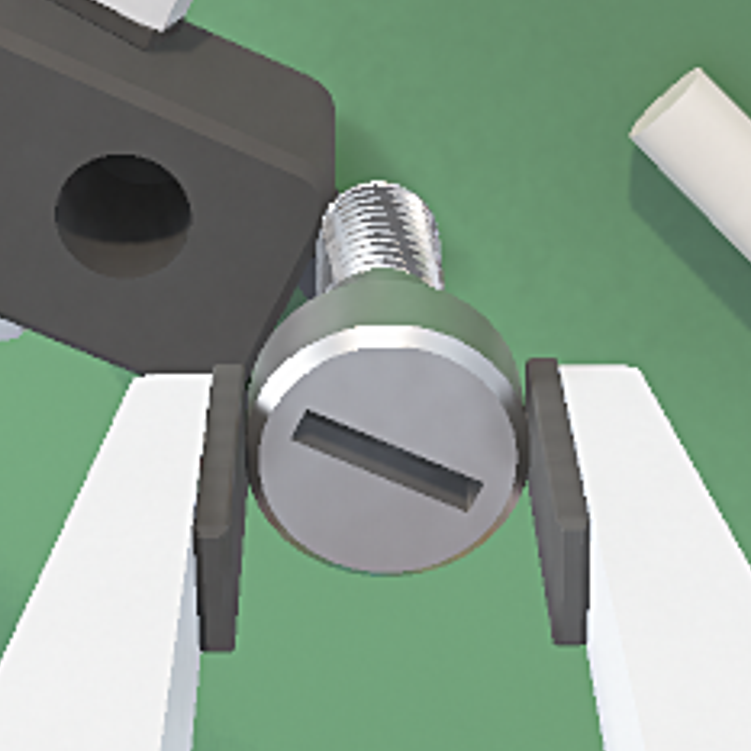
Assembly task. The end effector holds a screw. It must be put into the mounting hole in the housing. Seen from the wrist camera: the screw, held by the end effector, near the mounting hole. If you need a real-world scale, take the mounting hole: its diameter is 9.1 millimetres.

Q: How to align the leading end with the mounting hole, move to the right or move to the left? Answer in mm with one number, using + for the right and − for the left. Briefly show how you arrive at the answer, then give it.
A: Leading end at [378, 233], mounting hole at [123, 217]
Gap along the axis ≈ 1.2 mm
Pushed straight in, it lands at [377, 226]
Its miss has a component of 254.3 px to the right
Scale that way ≈ 15.05 px/mm
Offset = 254.3 / 15.05 = 16.9 mm
Answer: -16.9

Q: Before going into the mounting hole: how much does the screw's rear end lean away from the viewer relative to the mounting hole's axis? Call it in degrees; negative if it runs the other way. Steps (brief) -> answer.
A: If it were straight, the screw would be seen about 24° from end-on
It's seen about 24° from end-on
Its rear end leans 24 - 24 = 0°
Answer: 0

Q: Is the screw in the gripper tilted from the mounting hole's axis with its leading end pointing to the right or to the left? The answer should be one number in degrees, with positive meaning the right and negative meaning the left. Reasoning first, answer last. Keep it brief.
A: Leading end at [378, 233]
20 mm back along its center line: [384, 377]
If it were straight, that would be at [383, 379]
The difference has a component of 0.3 px to the right
At about 17.54 px/mm, that's 0.3 / 17.54 = 0.0 mm
Its rear end leans asin(0.0 / 20) = 0° that way
Answer: 0
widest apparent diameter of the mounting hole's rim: 137 px
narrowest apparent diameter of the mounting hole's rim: 123 px
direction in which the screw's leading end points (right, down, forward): [-0.01, -0.34, 0.94]
